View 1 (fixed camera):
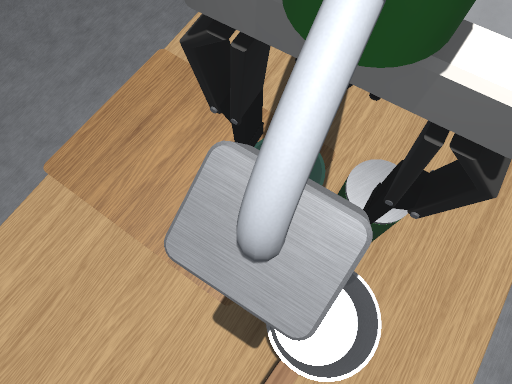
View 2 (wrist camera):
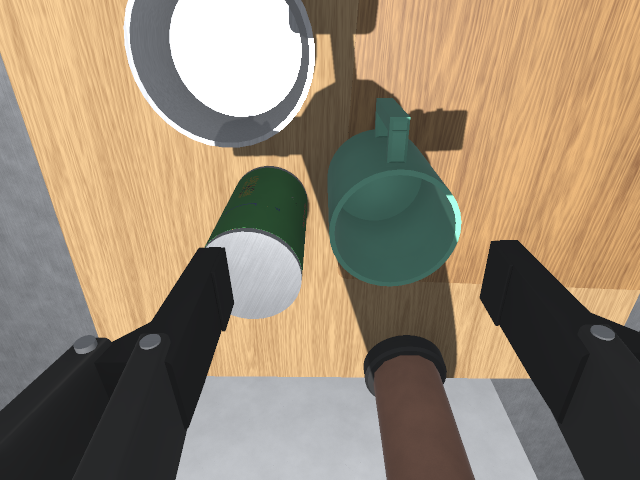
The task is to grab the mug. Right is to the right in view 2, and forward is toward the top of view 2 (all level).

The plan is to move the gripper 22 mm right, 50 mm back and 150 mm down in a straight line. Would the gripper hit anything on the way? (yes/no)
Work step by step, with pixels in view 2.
Path of the gripper's tip: (356, 273) to (367, 217)
Height above the table: 213 mm to 63 mm
After 97 mm, a finger hits the can at (288, 249).
Answer: yes
